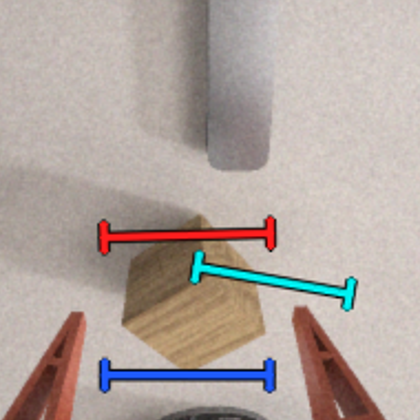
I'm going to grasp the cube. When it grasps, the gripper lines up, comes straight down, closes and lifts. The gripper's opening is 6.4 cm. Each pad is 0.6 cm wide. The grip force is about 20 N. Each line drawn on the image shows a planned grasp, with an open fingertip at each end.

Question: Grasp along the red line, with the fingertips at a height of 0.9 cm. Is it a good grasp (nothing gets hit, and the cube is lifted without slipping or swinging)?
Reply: No.
